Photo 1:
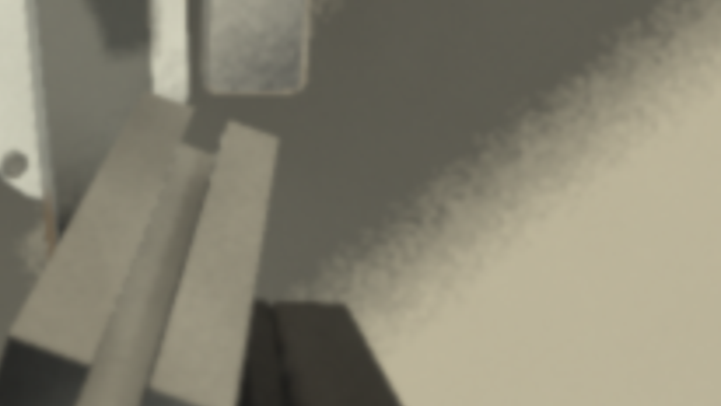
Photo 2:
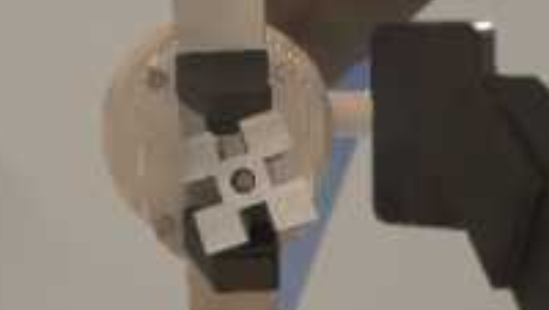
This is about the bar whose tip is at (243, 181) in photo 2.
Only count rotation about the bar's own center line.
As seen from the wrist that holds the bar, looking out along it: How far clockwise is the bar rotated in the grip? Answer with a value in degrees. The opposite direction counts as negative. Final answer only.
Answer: 16

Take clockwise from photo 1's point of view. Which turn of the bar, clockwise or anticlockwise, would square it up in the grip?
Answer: Anticlockwise

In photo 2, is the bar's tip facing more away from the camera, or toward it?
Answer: Toward
